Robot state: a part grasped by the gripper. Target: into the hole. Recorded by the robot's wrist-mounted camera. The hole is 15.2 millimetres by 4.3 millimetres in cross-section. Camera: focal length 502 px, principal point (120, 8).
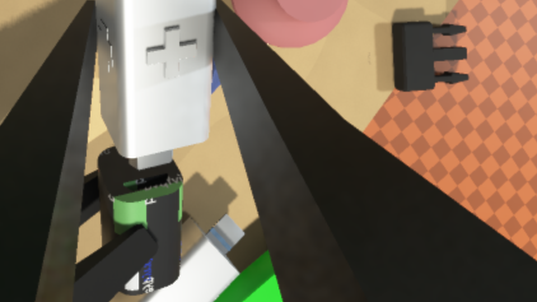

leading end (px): (152, 162)
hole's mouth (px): (147, 182)
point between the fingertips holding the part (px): (152, 18)
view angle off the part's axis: 49.8 degrees
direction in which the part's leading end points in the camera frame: [0.03, 0.92, 0.39]
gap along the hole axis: 10.0 mm
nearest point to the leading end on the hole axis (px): (147, 157)
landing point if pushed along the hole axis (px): (153, 187)

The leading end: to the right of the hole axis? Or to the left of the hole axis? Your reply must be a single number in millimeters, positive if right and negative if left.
1.8

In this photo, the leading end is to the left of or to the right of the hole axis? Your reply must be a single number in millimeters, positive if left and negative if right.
-1.8

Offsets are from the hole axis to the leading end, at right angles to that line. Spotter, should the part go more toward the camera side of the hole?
No
